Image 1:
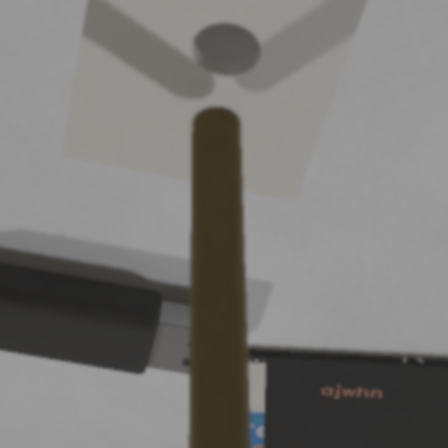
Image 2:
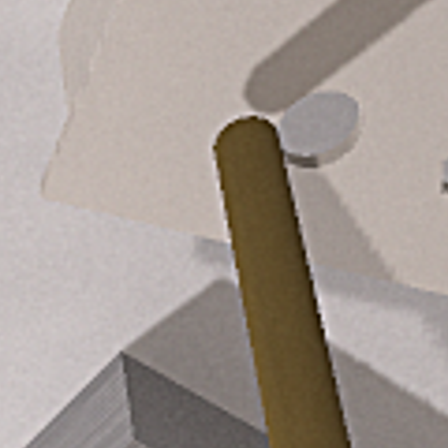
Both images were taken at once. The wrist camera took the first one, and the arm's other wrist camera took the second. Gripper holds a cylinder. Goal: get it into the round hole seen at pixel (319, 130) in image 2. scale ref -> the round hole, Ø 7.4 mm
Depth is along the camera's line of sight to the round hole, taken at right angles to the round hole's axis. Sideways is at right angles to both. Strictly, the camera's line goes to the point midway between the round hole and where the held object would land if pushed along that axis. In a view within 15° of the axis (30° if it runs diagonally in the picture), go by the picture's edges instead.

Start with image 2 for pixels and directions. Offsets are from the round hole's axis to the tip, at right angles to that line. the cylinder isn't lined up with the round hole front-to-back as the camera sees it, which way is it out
forward, toward the camera

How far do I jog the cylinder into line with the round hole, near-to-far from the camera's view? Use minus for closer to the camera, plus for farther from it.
+4.2 mm

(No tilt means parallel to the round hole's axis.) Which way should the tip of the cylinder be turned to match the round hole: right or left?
Left

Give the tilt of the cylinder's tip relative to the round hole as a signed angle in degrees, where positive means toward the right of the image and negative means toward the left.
+2°

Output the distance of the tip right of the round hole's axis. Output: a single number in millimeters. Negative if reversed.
-5.9
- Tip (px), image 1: [216, 124]
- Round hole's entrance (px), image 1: [226, 49]
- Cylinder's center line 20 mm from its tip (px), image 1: [217, 267]
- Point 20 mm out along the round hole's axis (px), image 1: [210, 186]
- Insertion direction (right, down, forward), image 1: [0.05, -0.67, 0.74]
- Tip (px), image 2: [246, 143]
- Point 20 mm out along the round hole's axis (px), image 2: [365, 269]
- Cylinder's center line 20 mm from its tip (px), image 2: [280, 306]
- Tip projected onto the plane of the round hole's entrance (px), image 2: [239, 117]
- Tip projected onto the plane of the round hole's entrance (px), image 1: [219, 98]

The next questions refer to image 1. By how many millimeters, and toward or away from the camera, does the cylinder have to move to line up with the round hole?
7.2 mm toward the camera.
